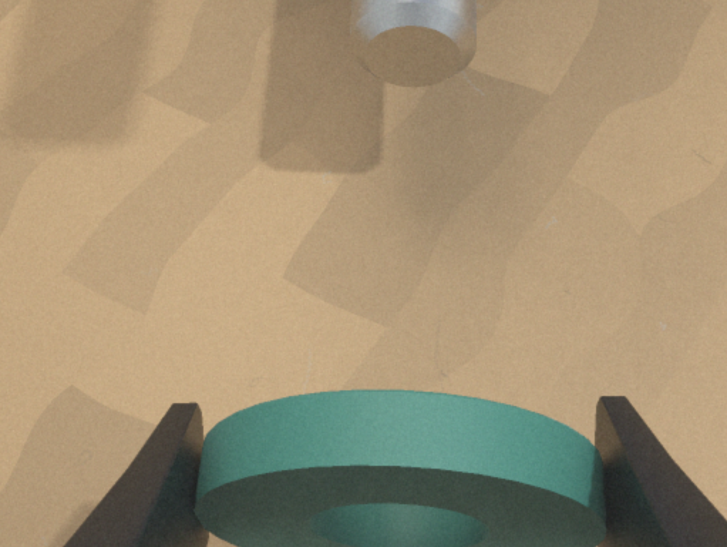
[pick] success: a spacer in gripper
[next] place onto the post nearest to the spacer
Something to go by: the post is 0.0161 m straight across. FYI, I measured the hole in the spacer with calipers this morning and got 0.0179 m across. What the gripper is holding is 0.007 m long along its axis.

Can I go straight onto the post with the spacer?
Yes. It's lined up and straight, so push it straight on.
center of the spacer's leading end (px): (401, 462)
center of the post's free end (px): (412, 57)
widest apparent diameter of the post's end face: 96 px
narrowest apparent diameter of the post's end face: 61 px
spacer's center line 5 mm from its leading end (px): (399, 511)
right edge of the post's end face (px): (460, 59)
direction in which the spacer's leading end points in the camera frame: [0.05, -0.86, 0.50]
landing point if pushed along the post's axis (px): (414, 57)
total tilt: 1°
